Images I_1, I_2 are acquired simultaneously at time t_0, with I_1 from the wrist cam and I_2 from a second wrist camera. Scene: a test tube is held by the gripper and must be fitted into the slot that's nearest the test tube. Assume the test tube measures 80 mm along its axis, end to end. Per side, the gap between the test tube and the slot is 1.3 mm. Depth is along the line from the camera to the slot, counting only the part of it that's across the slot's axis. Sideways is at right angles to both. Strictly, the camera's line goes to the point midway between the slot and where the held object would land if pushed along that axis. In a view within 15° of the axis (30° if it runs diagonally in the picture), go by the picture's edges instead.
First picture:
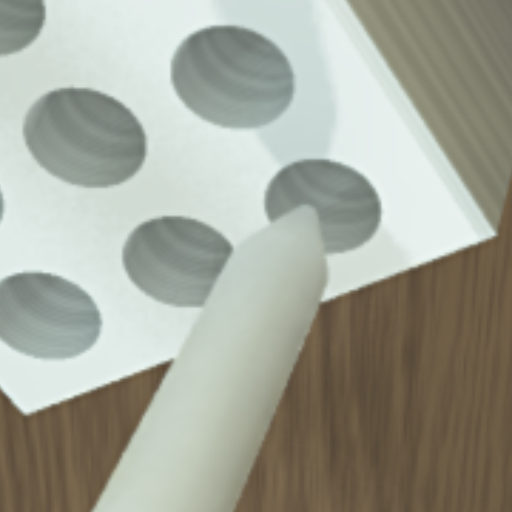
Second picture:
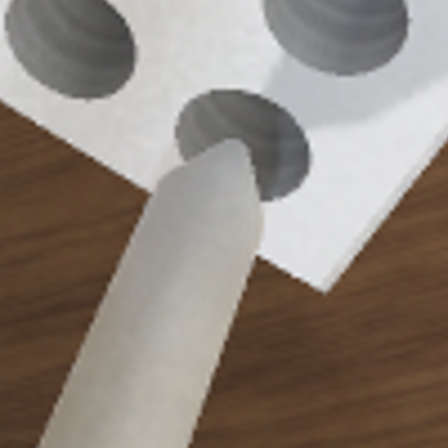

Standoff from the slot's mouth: 2.0 mm
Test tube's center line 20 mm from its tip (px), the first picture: [234, 364]
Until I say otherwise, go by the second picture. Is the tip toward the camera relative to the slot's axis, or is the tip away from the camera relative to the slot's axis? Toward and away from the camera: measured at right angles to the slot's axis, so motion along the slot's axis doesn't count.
Toward
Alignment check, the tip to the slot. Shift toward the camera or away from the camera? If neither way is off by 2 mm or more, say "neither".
neither
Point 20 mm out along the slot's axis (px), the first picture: [255, 353]
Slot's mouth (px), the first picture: [323, 207]
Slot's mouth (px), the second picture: [242, 146]
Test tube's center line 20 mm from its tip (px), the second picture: [167, 313]
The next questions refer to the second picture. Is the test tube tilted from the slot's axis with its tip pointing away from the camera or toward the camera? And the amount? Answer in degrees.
0 deg
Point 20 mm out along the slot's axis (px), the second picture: [176, 307]
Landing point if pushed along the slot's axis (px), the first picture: [311, 201]
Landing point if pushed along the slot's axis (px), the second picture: [240, 134]
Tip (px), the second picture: [234, 149]
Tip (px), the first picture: [305, 214]
